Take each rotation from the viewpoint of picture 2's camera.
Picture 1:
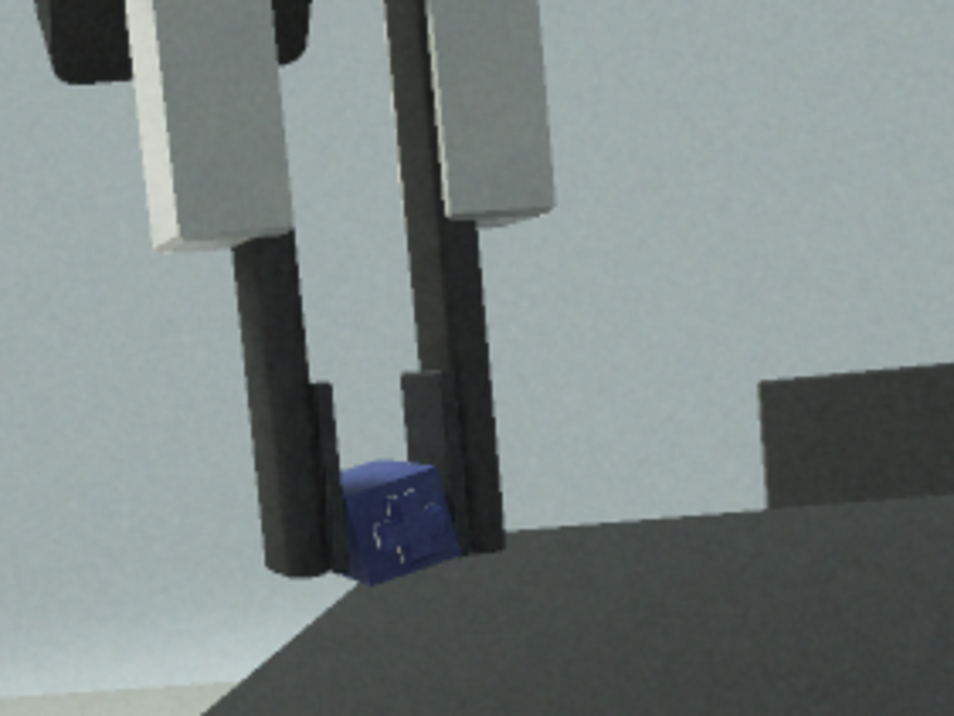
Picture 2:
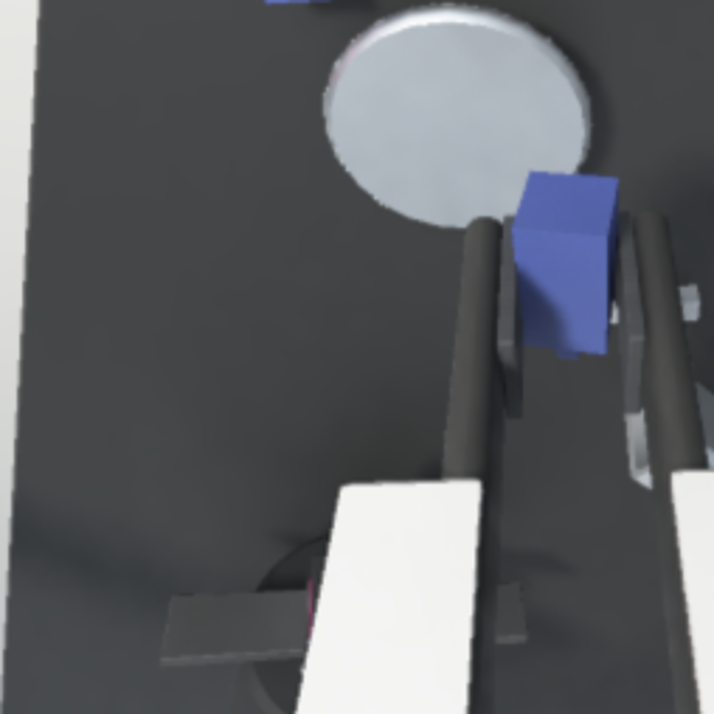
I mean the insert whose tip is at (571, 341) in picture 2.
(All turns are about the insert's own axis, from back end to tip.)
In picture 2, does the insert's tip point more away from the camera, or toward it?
Away
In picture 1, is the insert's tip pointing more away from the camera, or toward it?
Toward
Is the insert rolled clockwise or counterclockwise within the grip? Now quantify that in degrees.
Clockwise, 11°
